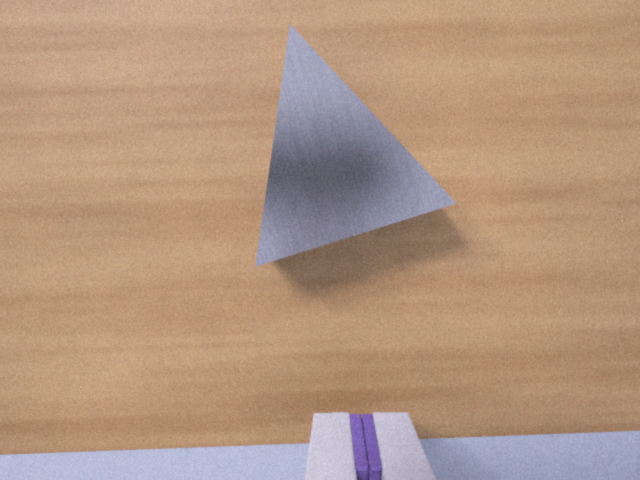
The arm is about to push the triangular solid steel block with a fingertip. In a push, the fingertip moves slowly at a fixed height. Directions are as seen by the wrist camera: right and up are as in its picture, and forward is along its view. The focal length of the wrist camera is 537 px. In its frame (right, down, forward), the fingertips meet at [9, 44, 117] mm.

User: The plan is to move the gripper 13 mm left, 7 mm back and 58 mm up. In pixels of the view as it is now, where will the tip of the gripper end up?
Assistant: [300, 170]

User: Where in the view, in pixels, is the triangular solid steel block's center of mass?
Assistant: [332, 167]

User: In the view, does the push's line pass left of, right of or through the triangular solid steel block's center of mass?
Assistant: Left of it

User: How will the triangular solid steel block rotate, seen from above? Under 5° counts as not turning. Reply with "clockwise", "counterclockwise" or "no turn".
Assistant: clockwise

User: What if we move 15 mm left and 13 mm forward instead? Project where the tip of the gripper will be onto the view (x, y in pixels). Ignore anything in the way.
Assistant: [294, 423]
